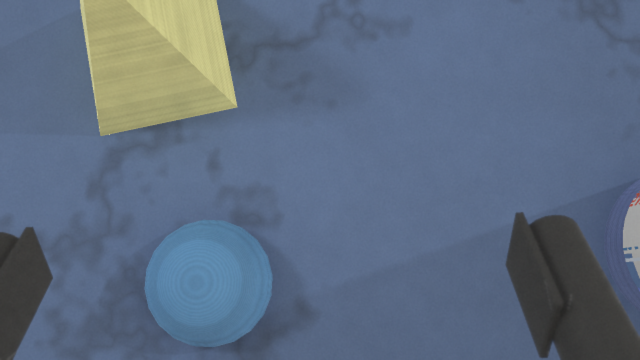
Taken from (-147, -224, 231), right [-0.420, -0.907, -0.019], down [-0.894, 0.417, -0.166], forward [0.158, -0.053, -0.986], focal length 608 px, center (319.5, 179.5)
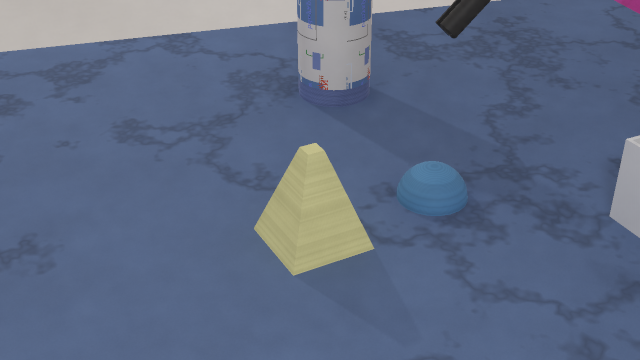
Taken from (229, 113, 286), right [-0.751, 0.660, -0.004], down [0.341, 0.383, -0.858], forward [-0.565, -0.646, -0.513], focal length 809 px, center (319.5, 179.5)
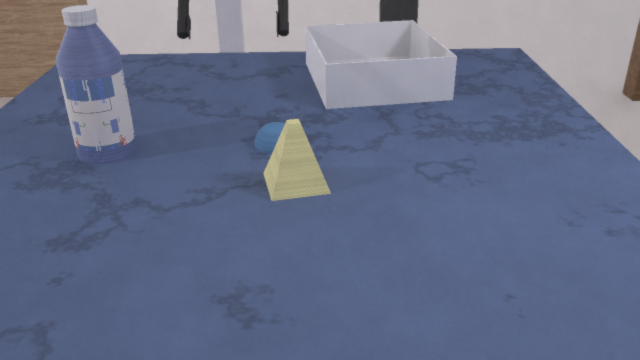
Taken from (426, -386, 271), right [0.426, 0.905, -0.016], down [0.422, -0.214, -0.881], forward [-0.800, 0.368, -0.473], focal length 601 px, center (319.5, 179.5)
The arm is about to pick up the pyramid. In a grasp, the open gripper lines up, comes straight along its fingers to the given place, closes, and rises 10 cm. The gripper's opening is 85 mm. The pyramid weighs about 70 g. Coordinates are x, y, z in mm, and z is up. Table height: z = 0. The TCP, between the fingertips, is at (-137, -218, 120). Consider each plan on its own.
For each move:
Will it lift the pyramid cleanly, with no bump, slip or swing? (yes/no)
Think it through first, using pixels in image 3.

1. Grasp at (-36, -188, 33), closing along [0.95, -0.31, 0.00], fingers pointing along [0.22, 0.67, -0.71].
Open fingertips: (301, 131) and (310, 170)
Their height above the table: 33 mm
Way in: clear.
The fingers overlap it by 31 mm from their tips.
Width at the pads: 33 mm
Once gripped, the pads press on it about 20° from head-on.
Weight: about 70 g
Center of mass: (295, 165)
The pads can hold that.
Answer: yes

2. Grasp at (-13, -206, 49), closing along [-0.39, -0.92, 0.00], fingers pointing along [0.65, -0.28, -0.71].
Open fingertips: (247, 148) and (345, 145)
Their height above the table: 49 mm
Way in: clear.
The fingers overlap it by 25 mm from their tips.
They meet a corner or a slope.
That's too steep for friction to hold.
Answer: no

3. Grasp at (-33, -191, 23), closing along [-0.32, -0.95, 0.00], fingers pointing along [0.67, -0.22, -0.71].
Open fingertips: (258, 164) and (350, 158)
Their height above the table: 23 mm
Way in: clear.
The fingers overlap it by 26 mm from their tips.
Width at the pads: 41 mm
Once gripped, the pads press on it about 20° from head-on.
Weight: about 70 g
Center of mass: (295, 165)
The pads can hold that.
Answer: yes

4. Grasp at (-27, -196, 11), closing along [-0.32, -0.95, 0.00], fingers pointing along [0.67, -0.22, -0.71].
Open fingertips: (256, 180) and (347, 173)
Their height above the table: 11 mm
Way in: clear.
The fingers overlap it by 38 mm from their tips.
Width at the pads: 50 mm
Once gripped, the pads press on it about 20° from head-on.
Weight: about 70 g
Center of mass: (295, 165)
The pads can hold that.
Answer: yes

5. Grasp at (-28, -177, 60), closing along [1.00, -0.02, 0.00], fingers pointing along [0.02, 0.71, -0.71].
Open fingertips: (301, 108) and (340, 141)
Their height above the table: 60 mm
Way in: clear.
Between the pads: nothing. They close 3 mm to the side of it.
Answer: no

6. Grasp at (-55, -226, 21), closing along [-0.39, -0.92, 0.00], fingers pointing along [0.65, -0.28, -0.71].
Open fingertips: (214, 163) and (305, 160)
Their height above the table: 21 mm
Way in: a finger hits the pyramid at (306, 138).
Answer: no

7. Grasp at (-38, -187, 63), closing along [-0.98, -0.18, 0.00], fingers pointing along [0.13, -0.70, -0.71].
Open fingertips: (279, 105) and (332, 133)
Their height above the table: 63 mm
Way in: clear.
Between the pads: nothing. They close 3 mm short of it.
Answer: no

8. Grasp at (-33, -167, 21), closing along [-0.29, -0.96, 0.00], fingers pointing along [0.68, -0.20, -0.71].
Open fingertips: (283, 161) and (372, 154)
Their height above the table: 21 mm
Way in: a finger hits the pyramid at (280, 141).
Answer: no
